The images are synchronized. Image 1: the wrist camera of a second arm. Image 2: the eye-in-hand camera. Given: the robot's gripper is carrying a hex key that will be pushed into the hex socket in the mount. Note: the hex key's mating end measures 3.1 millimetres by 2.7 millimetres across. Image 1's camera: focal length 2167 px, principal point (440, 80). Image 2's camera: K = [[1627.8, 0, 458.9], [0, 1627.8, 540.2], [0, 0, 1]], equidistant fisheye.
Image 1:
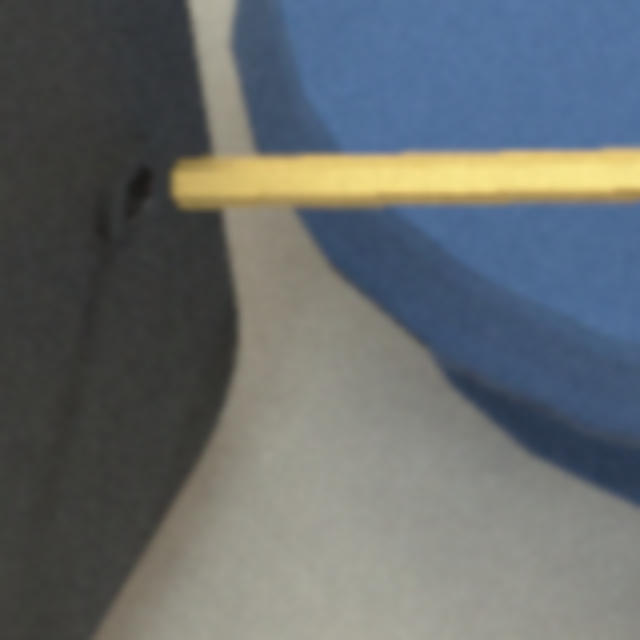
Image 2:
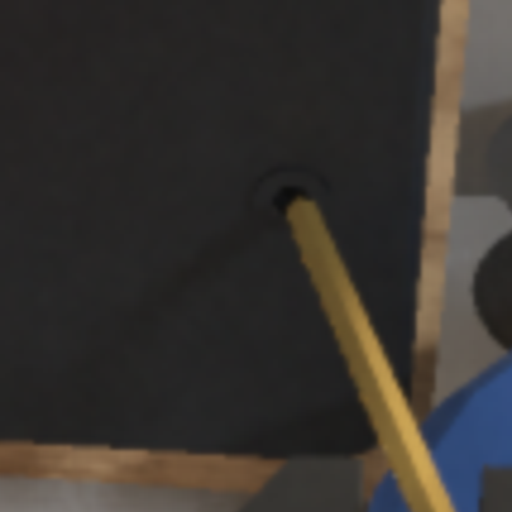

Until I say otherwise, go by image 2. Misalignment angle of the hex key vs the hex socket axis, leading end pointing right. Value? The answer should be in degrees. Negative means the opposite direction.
-16
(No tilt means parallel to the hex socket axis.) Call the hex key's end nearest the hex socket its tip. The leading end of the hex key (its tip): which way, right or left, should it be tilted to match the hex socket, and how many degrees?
Right, 16°
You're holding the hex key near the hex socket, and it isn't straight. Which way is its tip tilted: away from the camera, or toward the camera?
away
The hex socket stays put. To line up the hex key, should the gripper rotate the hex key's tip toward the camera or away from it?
Rotate the tip 9° toward the camera.
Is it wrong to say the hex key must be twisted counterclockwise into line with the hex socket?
No
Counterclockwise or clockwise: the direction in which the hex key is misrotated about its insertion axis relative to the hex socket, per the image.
clockwise
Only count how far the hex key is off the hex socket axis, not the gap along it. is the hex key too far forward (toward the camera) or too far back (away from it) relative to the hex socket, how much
too far forward, 1.0 mm
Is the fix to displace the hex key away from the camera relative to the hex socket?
Yes
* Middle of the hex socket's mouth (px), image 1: (139, 193)
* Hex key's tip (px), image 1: (178, 183)
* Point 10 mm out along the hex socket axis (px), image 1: (279, 237)
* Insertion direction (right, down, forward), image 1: [-0.92, -0.26, 0.30]
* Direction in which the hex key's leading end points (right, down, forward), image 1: [-0.98, 0.03, 0.18]
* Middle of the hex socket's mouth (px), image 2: (292, 203)
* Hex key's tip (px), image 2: (301, 211)
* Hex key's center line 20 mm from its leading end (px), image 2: (351, 327)
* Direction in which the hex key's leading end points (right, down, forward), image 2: [-0.28, -0.63, 0.73]
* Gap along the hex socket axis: 2.4 mm
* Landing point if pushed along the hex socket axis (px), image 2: (303, 196)
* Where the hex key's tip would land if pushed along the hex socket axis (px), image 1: (144, 173)
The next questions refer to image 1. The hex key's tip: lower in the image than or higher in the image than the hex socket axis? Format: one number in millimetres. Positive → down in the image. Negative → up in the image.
-1.3
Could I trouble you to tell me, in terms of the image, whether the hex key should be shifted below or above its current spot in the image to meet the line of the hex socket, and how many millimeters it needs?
Below, 1.3 mm
